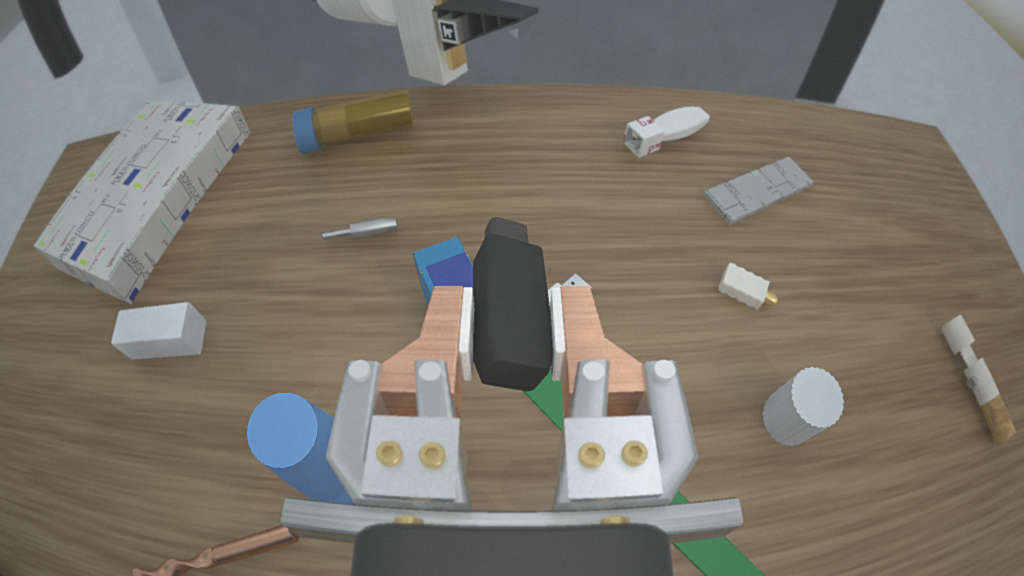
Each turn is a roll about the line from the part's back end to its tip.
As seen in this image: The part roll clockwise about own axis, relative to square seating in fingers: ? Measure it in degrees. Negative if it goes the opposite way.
23

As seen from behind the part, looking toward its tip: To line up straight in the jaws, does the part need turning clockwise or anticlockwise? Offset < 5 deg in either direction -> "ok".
Anticlockwise

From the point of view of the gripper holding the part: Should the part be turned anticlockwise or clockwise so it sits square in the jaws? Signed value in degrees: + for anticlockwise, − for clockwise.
23

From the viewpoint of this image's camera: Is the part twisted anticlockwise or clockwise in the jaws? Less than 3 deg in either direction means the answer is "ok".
Clockwise
